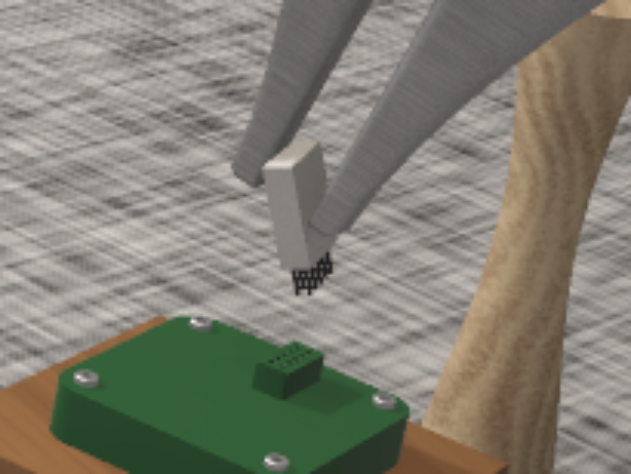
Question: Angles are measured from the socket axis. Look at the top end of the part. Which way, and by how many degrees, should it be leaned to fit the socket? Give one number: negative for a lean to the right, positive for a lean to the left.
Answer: -21°
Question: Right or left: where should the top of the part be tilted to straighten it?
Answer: right
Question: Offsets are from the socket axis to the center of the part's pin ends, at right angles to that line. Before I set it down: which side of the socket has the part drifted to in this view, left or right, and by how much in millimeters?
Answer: Right, 1.4 millimeters
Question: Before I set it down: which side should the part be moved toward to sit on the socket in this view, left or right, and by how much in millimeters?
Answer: Left, 1.4 millimeters
